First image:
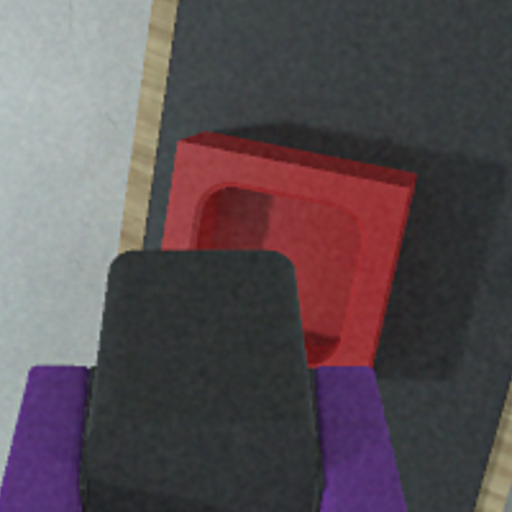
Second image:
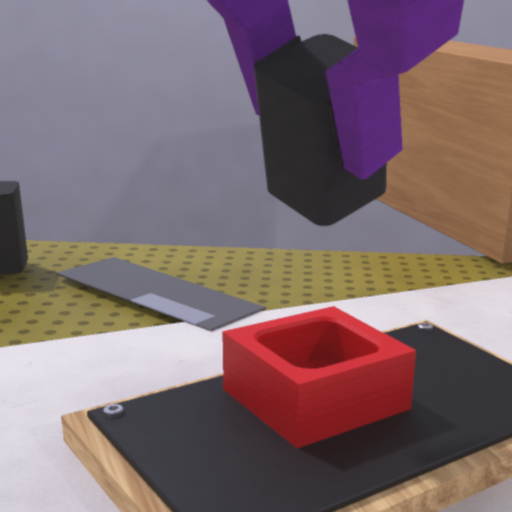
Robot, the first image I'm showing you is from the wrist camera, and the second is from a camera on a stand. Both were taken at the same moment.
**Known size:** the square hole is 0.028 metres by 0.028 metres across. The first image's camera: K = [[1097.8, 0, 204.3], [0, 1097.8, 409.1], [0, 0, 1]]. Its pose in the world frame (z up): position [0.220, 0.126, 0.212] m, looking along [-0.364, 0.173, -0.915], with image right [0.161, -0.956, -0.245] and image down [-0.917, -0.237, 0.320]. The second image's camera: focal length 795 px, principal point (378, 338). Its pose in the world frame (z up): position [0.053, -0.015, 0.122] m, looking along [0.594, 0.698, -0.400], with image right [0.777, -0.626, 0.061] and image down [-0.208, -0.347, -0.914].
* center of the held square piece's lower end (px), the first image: (201, 329)
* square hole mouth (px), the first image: (269, 278)
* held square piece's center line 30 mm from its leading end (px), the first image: (201, 477)
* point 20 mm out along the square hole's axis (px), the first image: (245, 306)
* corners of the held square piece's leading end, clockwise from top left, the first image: (106, 249), (297, 250), (287, 401), (115, 400)
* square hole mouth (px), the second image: (318, 340)
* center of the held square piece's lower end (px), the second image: (326, 188)
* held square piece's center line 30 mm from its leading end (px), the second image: (322, 85)
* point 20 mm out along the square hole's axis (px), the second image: (320, 274)
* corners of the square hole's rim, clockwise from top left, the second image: (249, 333), (329, 315), (387, 347), (304, 370)
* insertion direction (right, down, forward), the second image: [-0.06, 0.91, 0.40]
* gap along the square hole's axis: 43 mm
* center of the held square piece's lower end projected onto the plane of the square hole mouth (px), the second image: (321, 337)
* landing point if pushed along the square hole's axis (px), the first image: (264, 265)
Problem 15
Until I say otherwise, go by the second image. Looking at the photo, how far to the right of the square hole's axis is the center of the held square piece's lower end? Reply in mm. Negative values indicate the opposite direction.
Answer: +1
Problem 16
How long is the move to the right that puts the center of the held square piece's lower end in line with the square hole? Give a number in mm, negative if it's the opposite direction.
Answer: -1
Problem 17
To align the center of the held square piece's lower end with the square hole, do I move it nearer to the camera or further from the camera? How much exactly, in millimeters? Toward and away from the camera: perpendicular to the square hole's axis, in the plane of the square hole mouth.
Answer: nearer, 2 mm
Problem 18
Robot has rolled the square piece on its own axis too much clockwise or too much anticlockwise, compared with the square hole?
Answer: anticlockwise
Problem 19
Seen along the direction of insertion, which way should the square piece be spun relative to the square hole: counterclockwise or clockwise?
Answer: It should be spun clockwise.
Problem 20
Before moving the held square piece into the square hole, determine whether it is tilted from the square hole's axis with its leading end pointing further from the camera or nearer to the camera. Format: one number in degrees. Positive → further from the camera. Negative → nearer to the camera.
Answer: +23
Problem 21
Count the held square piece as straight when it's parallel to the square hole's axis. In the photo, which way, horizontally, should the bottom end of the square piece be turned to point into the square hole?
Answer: Left
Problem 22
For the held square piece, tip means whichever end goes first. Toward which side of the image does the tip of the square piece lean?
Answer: Right
